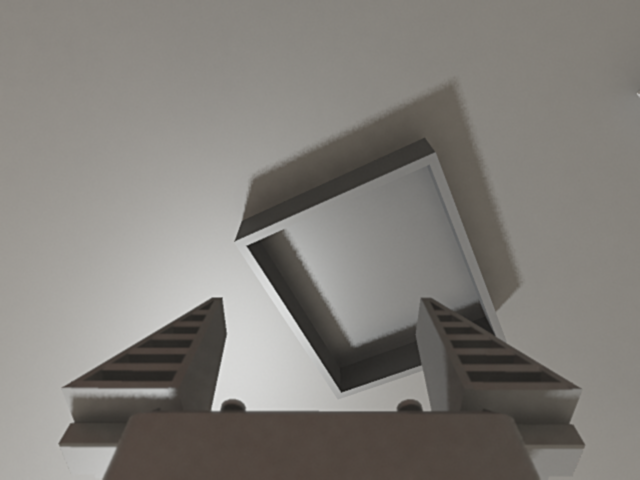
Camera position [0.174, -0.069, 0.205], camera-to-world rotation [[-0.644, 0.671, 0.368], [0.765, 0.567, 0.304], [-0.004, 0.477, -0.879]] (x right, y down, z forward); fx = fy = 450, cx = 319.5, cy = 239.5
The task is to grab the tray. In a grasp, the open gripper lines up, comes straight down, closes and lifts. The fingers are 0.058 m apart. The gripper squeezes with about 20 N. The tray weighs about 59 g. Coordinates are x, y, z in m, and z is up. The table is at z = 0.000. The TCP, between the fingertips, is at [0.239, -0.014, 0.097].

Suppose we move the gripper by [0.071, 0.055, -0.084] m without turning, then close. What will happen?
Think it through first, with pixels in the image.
Open fingertips: [262, 350] and [365, 350]
Their height above the table: 0.014 m
Way in: clear.
The fingers overlap it by 0.009 m from their tips.
Width at the pads: 0.011 m
Once gripped, the pads press on it head-on.
Weight: about 59 g
Center of mass: [375, 278], 0.054 m horizontally from the middle of where it's gripped
The pads can hold that.
Answer: It's held firmly, and lifts cleanly.

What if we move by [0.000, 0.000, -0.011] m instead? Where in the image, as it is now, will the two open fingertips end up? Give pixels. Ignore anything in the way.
[231, 294] and [411, 294]

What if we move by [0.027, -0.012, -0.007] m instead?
[151, 334] and [327, 335]
